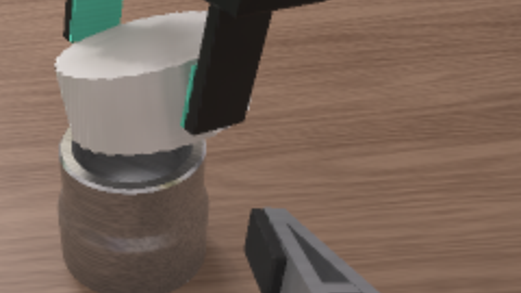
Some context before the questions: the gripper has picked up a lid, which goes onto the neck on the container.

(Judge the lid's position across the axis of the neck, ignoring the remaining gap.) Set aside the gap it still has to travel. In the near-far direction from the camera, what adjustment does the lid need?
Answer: Move it farther from the camera.
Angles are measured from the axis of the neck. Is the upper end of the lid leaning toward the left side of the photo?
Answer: Yes
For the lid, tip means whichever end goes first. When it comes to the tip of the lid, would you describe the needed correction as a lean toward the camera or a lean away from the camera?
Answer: Away
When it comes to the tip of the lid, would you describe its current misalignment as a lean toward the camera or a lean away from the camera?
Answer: Toward
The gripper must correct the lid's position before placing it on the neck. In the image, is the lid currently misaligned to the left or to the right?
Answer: To the right
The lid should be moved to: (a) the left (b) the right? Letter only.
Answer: a
